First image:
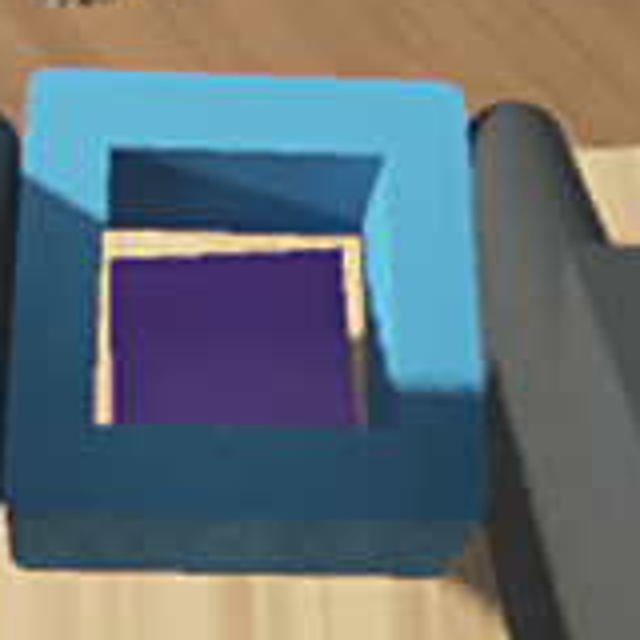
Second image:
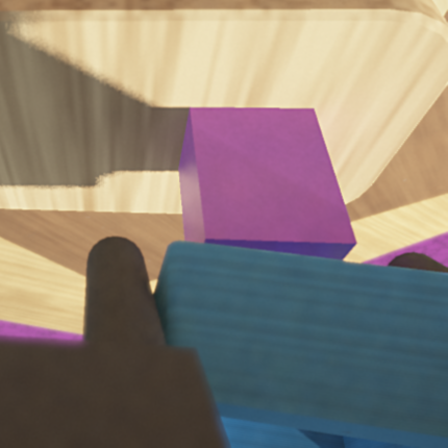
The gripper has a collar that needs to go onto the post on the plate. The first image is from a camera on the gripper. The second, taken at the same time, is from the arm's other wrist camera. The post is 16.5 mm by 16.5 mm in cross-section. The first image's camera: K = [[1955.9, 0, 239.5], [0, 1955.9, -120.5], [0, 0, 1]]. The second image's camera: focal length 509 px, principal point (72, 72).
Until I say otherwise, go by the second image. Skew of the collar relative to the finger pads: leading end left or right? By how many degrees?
4° right
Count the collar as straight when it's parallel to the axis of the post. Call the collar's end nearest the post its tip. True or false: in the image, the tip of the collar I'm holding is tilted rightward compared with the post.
True
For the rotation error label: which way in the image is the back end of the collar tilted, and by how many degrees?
Left, 4°
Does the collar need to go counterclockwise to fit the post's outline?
Yes
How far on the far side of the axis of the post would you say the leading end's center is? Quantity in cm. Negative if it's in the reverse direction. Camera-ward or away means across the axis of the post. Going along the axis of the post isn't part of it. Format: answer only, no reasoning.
-0.12
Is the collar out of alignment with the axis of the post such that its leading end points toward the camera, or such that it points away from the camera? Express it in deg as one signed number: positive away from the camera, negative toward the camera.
2
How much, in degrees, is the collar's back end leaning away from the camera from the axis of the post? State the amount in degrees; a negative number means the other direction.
-2
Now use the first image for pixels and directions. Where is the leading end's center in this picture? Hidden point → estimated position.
(232, 359)
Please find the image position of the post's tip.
(231, 365)
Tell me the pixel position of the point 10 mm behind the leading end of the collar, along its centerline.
(243, 303)
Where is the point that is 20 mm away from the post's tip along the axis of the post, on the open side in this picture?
(229, 246)
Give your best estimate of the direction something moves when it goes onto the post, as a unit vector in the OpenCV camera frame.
[0.00, 0.56, 0.83]
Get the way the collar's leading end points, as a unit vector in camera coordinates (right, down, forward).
[-0.07, 0.54, 0.84]
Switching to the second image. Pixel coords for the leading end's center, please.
(273, 304)
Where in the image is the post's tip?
(264, 269)
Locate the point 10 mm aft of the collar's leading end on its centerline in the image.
(286, 405)
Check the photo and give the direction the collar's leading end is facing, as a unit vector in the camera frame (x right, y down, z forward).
[0.13, -0.73, 0.67]
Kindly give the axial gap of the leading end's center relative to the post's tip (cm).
0.46
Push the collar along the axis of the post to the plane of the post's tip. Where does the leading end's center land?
(266, 265)
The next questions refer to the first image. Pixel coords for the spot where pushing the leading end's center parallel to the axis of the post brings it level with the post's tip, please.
(232, 383)
